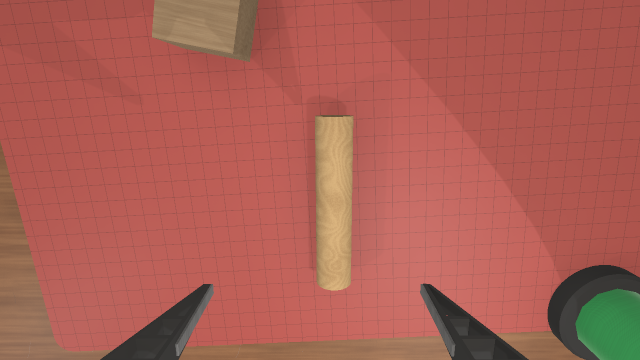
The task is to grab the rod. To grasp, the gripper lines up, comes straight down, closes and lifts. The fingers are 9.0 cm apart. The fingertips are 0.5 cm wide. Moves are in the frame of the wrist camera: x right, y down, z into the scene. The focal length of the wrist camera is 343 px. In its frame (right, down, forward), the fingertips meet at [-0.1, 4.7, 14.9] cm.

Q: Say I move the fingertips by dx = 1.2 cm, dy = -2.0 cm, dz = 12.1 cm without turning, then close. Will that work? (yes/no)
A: no

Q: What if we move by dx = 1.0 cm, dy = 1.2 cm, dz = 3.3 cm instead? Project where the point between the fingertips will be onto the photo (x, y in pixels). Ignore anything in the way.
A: [336, 290]

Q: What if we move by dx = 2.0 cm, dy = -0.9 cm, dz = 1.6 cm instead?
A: [357, 258]
